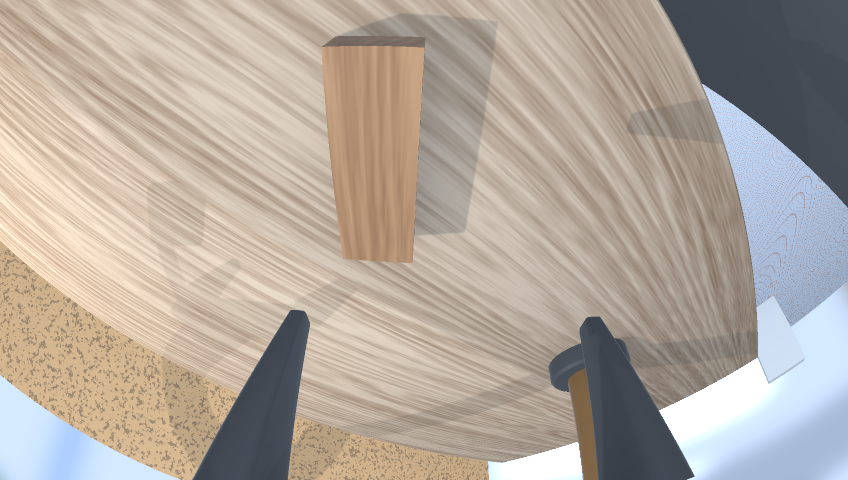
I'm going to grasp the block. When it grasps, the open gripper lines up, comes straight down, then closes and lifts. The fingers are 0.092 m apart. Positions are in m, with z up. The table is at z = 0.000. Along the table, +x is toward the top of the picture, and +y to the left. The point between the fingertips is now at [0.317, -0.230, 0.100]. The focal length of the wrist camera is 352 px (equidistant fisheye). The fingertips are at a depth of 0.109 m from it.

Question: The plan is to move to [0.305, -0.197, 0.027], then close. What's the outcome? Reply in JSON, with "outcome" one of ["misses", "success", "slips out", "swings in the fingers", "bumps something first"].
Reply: {"outcome": "misses"}

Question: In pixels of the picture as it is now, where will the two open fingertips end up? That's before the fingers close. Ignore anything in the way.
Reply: [288, 208] and [469, 213]

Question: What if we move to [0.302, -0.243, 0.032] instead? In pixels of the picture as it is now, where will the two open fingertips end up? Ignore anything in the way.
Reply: [374, 219] and [558, 226]

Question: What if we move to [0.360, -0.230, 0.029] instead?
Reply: [333, 105] and [558, 116]
